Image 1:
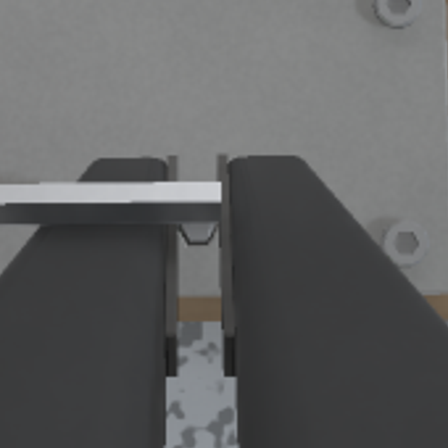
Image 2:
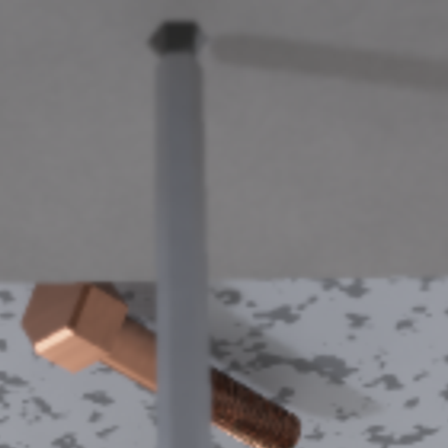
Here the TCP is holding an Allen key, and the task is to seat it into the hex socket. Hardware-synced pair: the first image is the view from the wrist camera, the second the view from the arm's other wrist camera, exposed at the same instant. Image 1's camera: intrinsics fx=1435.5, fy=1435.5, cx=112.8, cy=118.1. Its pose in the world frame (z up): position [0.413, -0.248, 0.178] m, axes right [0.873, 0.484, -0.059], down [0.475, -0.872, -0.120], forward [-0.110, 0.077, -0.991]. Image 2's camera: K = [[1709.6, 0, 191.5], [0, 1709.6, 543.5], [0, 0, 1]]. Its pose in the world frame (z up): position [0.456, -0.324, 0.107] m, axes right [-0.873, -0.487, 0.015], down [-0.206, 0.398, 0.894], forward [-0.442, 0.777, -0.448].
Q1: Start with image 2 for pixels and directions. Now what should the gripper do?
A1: It's lined up and straight, so slide it straight in.
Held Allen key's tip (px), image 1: (198, 227)
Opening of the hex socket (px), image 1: (197, 227)
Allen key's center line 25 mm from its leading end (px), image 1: (198, 217)
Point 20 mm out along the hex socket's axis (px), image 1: (196, 218)
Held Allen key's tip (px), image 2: (178, 65)
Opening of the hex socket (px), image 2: (180, 42)
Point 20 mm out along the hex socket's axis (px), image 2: (183, 270)
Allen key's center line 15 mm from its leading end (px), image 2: (181, 235)
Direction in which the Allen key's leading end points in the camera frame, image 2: [-0.02, -0.89, 0.45]
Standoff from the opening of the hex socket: 2.3 mm
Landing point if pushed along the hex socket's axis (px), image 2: (178, 41)
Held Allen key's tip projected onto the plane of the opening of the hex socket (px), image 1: (198, 228)
